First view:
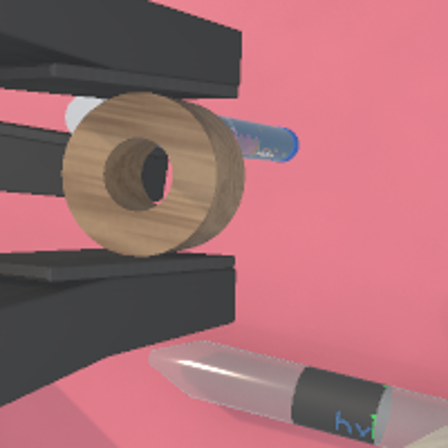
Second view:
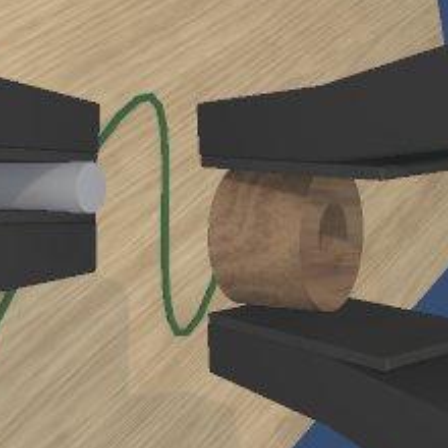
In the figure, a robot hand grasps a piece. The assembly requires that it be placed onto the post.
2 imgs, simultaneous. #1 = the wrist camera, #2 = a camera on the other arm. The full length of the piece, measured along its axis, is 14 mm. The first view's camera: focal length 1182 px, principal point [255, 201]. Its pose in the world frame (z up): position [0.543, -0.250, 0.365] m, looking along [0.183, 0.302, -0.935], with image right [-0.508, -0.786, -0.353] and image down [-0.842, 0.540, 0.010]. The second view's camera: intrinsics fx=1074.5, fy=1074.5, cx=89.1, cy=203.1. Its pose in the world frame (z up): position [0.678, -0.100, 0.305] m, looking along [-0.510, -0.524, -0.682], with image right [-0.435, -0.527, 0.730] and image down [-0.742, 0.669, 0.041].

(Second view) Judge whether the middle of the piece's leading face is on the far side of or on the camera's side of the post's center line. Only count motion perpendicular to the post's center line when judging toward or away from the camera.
far side

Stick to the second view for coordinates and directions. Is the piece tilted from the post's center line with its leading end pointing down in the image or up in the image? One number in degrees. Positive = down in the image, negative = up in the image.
0

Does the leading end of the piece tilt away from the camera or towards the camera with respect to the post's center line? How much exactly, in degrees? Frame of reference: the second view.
0°

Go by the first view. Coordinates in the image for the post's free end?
[86, 116]

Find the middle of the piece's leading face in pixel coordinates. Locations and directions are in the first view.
[173, 175]

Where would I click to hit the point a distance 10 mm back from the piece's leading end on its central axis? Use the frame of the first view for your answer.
[149, 174]

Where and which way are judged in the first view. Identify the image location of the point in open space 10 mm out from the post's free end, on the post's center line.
[60, 113]

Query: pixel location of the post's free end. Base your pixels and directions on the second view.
[91, 187]

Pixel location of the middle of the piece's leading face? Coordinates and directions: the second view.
[243, 232]

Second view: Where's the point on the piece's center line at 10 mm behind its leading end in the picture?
[305, 235]

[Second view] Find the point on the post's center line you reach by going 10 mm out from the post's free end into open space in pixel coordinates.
[150, 188]

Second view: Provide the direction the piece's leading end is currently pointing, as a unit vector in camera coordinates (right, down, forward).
[-0.80, -0.03, 0.60]

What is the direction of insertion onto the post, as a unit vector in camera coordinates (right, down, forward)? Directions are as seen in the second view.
[-0.80, -0.03, 0.60]

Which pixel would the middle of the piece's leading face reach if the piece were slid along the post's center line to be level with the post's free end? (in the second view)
[167, 228]

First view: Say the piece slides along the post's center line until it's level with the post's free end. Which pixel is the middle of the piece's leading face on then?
[201, 176]

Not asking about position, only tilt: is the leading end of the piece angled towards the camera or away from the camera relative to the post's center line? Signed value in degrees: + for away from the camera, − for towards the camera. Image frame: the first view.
0
